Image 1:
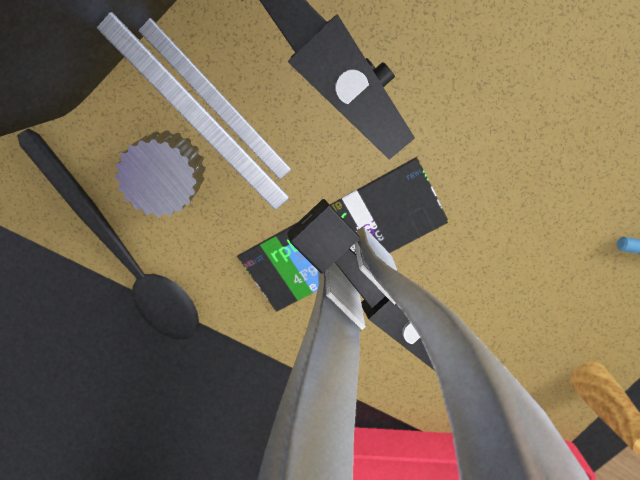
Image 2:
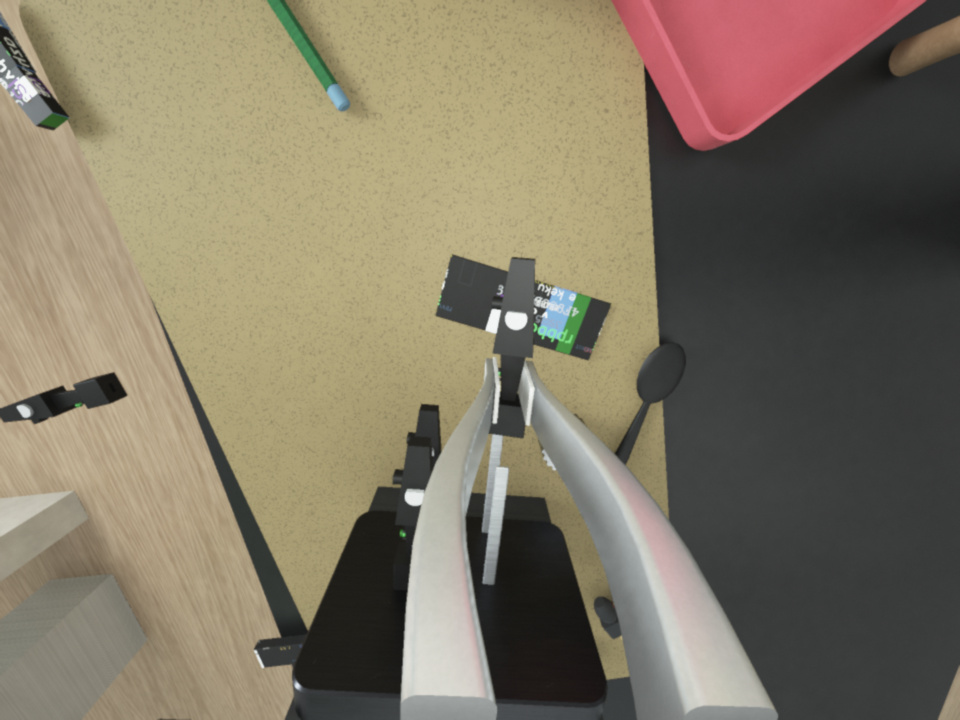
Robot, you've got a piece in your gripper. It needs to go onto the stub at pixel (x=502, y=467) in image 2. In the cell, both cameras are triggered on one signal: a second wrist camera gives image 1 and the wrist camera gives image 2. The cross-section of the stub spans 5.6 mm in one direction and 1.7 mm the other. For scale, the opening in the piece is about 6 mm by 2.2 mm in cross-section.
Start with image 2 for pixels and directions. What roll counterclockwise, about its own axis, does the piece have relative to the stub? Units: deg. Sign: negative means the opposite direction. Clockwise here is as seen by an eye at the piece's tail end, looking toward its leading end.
-9

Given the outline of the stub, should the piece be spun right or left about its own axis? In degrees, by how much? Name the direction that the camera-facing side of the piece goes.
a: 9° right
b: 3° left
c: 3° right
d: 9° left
a

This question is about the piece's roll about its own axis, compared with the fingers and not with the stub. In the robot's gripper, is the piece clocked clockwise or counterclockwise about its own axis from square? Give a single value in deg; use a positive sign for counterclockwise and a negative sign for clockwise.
-9

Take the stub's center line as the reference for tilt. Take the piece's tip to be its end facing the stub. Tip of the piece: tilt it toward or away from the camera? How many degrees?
Toward, 3°

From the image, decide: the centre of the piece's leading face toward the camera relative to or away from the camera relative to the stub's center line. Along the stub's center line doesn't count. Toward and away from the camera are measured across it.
Away

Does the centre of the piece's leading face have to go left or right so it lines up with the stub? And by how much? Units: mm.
Right, 0.8 mm

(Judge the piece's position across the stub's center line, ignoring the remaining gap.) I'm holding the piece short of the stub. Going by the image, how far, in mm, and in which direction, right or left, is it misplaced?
0.8 mm, left
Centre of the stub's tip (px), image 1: (282, 204)
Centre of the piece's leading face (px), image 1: (306, 219)
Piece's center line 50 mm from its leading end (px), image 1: (406, 321)
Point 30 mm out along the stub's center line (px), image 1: (350, 274)
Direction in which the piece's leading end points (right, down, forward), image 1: [-0.68, -0.69, -0.26]
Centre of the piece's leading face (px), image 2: (505, 428)
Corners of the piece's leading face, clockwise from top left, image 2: (488, 418), (525, 424), (523, 439), (484, 433)
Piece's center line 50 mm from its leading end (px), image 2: (517, 317)
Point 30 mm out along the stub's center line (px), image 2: (510, 401)
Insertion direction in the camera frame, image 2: [-0.09, 0.95, 0.30]
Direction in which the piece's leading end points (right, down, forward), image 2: [-0.07, 0.93, 0.35]
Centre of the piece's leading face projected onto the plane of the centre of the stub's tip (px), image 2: (502, 451)
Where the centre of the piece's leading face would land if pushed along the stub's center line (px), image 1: (281, 193)

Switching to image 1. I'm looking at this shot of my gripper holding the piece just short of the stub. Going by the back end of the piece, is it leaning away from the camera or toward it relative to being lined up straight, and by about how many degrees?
Toward the camera, 3°

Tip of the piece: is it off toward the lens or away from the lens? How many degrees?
Away from the lens, 3°
